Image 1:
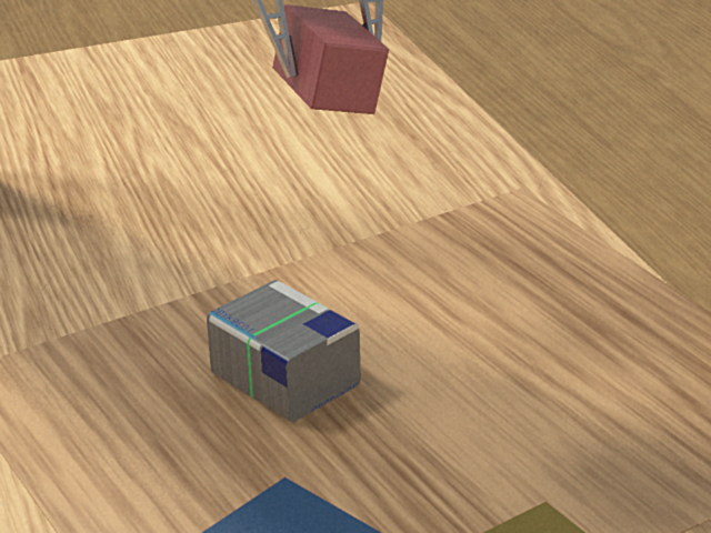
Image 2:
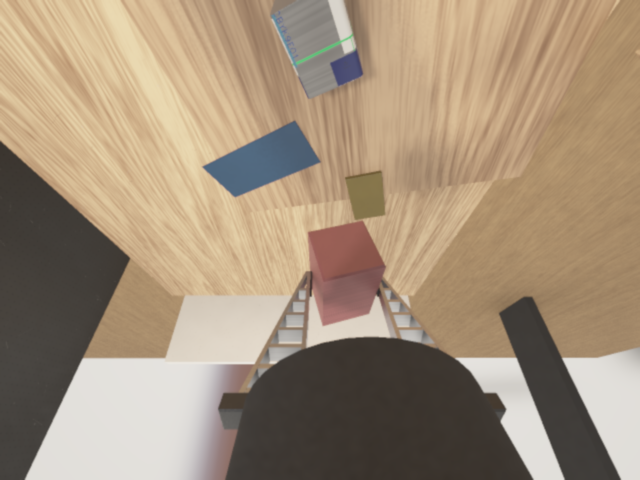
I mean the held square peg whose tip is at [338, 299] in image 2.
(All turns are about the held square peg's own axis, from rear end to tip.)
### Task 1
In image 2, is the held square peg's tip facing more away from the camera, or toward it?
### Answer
away
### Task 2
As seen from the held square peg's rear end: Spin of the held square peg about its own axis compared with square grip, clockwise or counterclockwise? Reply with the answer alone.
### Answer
counterclockwise
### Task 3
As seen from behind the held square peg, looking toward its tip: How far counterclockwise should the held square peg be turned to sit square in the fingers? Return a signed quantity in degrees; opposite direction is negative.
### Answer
-15
